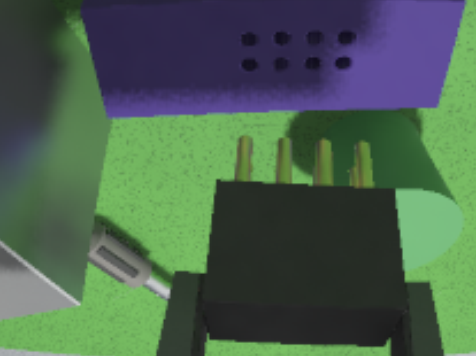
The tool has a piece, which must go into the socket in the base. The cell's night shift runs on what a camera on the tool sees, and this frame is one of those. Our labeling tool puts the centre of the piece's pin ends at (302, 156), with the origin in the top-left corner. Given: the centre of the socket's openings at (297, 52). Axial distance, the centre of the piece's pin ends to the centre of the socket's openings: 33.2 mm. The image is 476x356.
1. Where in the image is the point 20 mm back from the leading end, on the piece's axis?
(302, 236)
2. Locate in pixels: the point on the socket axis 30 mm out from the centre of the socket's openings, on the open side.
(310, 138)
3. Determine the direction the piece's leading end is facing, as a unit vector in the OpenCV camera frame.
[0.04, -0.77, 0.64]
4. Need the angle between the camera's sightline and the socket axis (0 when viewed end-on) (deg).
38°
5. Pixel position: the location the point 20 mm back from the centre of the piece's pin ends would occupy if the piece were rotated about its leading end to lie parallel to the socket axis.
(312, 234)
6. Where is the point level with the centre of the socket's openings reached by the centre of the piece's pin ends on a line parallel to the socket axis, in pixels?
(289, 58)
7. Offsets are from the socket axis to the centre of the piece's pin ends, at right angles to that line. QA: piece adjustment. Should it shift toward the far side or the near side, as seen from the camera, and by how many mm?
Near side, 2 mm
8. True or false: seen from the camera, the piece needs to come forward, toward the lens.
True
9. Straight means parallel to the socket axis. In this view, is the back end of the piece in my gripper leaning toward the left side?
Yes
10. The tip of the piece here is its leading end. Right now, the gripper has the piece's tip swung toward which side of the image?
Right
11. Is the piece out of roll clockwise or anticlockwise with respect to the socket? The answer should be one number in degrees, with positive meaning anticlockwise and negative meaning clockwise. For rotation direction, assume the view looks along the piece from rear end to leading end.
-2
